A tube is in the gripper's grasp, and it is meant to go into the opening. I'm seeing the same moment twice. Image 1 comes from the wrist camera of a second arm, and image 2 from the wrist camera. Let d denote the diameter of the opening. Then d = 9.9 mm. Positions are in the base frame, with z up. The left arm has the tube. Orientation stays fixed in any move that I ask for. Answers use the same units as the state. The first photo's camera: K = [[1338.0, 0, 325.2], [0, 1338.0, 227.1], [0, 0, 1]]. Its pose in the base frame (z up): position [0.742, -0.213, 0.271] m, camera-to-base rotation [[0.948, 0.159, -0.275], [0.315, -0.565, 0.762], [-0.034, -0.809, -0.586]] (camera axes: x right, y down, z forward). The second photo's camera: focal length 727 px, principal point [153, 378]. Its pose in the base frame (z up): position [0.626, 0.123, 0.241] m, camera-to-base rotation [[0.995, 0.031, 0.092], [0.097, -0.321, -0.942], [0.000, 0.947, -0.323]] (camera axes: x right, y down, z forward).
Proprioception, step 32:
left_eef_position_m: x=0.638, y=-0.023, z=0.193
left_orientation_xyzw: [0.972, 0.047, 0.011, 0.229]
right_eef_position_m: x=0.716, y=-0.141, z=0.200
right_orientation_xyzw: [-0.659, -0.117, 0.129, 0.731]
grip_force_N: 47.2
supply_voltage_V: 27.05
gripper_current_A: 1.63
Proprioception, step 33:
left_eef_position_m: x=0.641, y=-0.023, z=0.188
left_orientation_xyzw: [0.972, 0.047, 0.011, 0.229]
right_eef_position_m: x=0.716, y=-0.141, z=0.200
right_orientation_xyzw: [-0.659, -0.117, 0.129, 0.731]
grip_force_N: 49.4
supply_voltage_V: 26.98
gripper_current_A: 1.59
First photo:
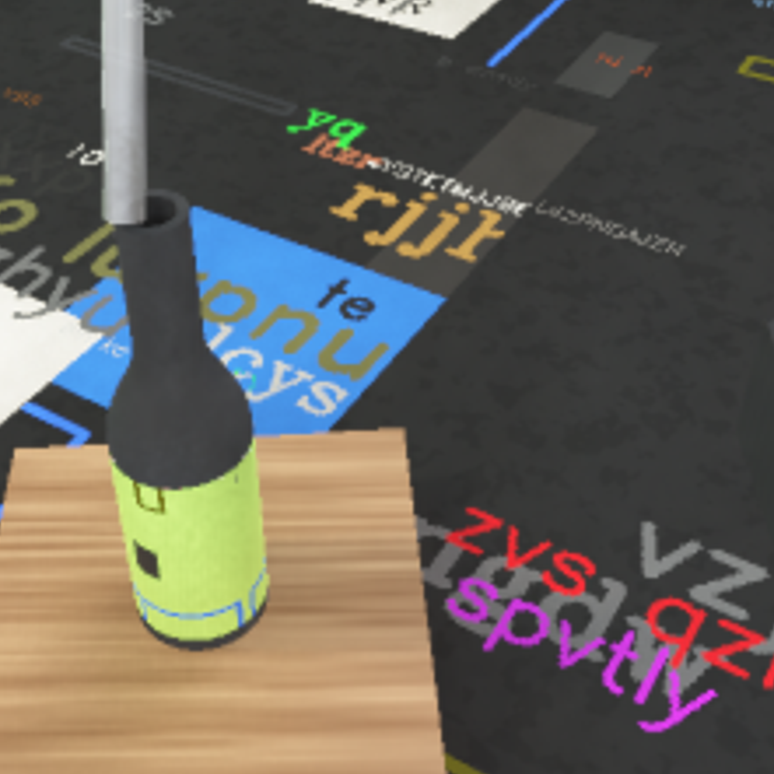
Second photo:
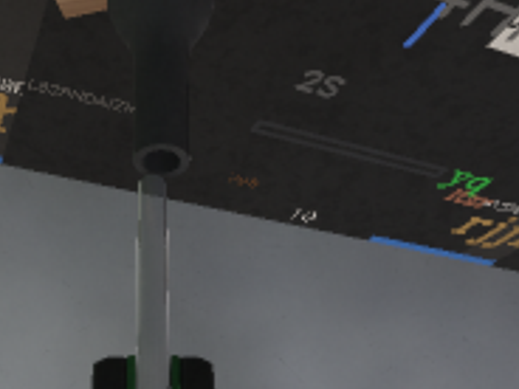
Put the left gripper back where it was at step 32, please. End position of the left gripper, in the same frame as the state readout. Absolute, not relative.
x=0.638, y=-0.023, z=0.193

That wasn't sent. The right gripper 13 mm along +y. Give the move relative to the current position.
x=0.000, y=0.013, z=0.000

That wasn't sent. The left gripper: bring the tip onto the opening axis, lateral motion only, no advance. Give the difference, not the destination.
x=0.002, y=0.007, z=0.000
